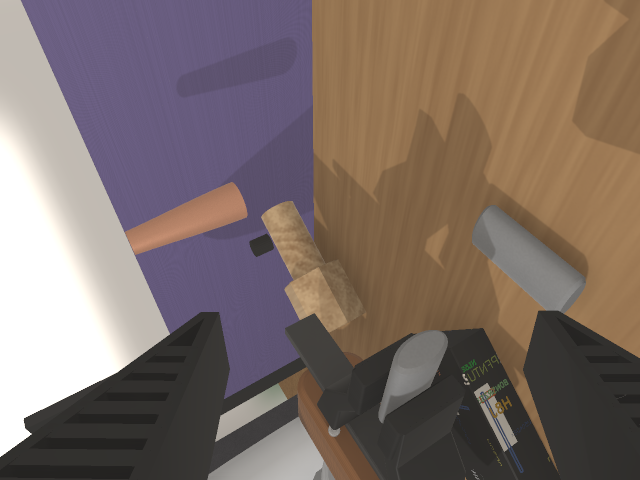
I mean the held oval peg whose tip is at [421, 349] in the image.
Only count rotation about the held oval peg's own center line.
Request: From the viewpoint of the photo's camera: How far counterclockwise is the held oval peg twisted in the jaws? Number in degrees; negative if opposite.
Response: 5
